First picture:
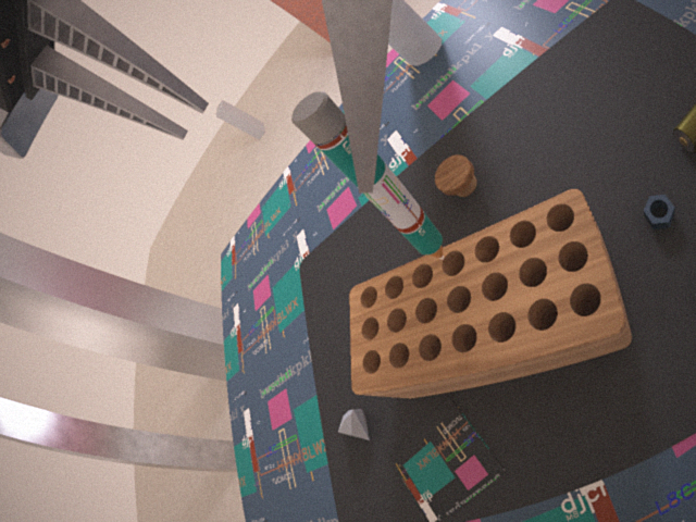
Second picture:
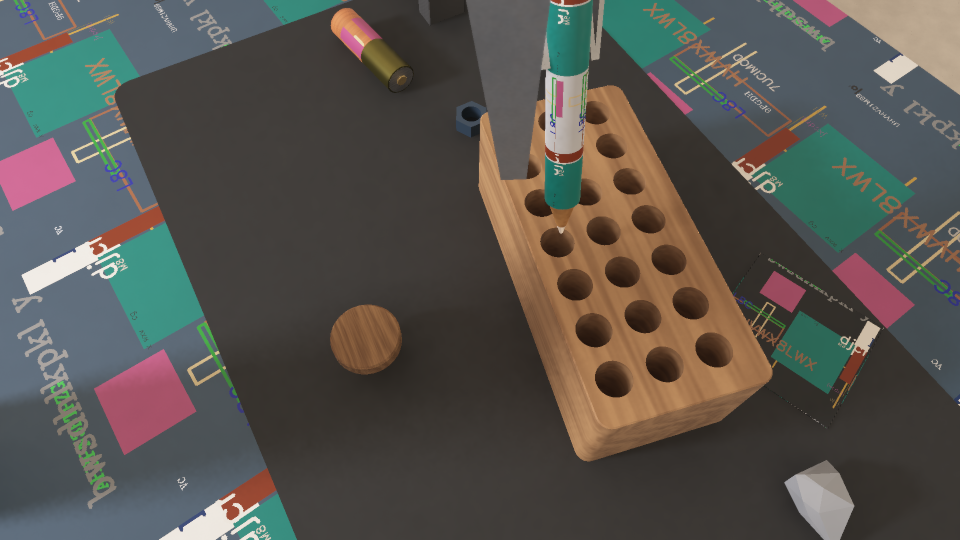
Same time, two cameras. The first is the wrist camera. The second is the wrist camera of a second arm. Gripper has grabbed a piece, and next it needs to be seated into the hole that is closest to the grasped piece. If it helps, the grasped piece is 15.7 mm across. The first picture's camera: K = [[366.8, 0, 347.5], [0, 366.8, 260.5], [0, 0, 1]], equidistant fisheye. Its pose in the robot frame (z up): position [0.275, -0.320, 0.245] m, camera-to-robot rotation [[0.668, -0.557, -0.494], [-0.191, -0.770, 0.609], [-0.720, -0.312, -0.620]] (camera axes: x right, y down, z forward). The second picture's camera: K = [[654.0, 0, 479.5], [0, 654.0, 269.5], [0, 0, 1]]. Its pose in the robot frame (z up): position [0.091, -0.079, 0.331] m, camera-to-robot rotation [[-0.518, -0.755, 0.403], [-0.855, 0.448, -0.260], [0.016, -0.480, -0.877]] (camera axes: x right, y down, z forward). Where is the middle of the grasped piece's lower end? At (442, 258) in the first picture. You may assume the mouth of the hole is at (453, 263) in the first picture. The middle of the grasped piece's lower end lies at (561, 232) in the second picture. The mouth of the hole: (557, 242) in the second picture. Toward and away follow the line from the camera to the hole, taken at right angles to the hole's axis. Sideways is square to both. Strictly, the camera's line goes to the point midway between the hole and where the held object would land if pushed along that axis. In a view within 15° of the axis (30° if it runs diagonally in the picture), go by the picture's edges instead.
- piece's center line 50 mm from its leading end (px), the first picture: (407, 217)
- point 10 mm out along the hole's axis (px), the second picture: (560, 231)
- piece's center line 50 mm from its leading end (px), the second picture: (564, 146)
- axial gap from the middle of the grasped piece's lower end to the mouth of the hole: 10.8 mm
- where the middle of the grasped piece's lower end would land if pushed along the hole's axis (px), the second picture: (558, 244)
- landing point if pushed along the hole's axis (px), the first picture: (451, 263)
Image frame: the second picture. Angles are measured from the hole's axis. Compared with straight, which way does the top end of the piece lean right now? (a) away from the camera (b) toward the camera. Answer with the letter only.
a
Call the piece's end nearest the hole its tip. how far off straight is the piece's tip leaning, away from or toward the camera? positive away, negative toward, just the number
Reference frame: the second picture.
-11°
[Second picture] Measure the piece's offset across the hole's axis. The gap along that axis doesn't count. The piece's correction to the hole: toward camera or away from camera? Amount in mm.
Away from camera, 0.9 mm.
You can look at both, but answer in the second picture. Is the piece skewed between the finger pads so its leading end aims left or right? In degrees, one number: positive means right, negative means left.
1
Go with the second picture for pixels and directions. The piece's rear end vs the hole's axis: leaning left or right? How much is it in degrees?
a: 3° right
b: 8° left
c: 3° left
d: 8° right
b
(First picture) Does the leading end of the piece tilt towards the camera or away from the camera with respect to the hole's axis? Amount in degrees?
away, 8°
